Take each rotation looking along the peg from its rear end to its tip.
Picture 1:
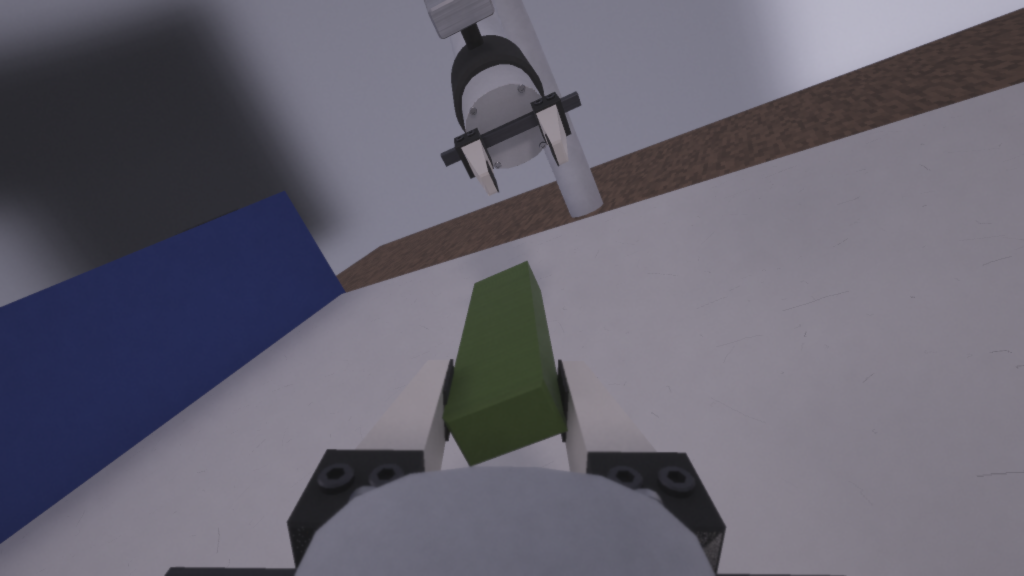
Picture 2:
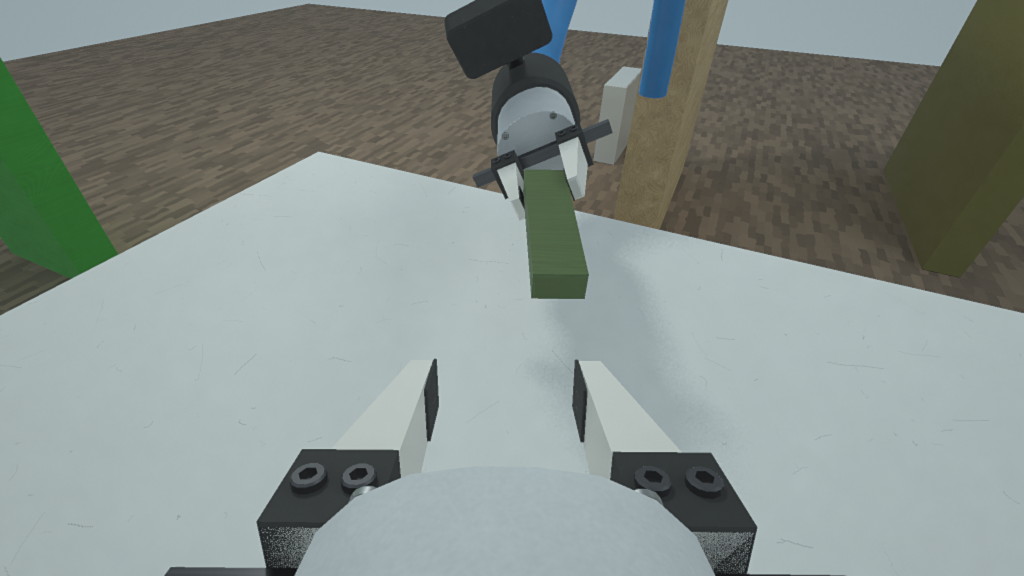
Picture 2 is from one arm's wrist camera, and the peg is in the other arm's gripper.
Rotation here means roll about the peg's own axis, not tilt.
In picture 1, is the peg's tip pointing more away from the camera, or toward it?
Away
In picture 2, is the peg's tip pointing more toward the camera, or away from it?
Toward
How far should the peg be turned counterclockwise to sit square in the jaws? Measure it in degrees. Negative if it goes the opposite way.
-24.4
